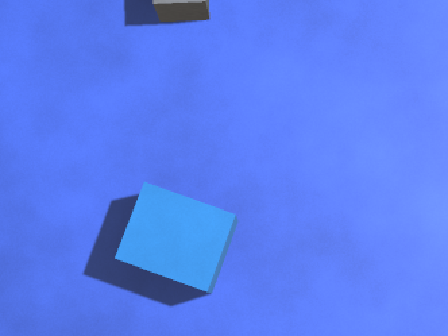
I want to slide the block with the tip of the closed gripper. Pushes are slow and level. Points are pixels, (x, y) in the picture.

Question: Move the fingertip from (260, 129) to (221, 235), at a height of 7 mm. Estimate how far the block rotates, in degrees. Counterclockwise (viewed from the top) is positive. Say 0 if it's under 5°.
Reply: -22
